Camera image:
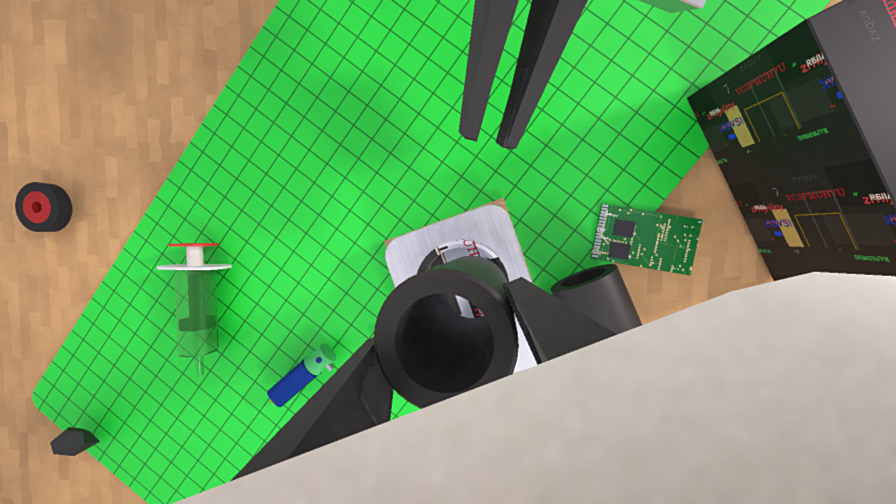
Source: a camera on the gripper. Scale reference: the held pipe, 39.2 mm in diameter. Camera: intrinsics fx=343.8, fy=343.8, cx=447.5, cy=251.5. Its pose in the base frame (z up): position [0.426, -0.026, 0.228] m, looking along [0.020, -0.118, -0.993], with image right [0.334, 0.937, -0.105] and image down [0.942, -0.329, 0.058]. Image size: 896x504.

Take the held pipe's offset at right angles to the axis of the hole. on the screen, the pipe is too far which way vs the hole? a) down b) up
a
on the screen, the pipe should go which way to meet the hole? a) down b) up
b
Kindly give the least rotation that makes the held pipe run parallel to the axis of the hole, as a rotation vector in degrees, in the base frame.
[-2, 2, 0]
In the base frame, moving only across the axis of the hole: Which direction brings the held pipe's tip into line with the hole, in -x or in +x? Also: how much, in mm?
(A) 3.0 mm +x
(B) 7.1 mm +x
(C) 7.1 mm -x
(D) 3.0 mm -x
D
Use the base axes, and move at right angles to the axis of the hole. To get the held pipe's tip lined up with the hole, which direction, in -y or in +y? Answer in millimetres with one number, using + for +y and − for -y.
-5.2
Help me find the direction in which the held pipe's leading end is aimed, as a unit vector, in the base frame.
[0.04, 0.03, -1.00]
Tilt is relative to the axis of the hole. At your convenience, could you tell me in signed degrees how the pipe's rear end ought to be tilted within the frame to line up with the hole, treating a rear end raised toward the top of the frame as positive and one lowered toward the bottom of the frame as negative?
-2°
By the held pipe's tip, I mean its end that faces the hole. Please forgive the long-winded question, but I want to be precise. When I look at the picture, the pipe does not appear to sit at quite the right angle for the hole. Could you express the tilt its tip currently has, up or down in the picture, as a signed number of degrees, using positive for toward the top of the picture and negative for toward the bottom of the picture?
-2°
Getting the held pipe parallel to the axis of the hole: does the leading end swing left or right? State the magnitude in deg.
3° left
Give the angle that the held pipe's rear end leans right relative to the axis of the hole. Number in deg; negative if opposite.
-3
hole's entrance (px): x=461, y=287
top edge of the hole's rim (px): x=461, y=247
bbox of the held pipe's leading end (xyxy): [434, 255, 509, 329]
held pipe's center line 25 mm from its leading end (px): x=466, y=301
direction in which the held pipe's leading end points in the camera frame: [0.15, -0.03, 0.99]
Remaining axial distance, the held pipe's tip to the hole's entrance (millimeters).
Hard to tell from nearly end-on: roughly 0 to 15 mm. A look from the side would settle it.
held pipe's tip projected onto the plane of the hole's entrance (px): x=472, y=289
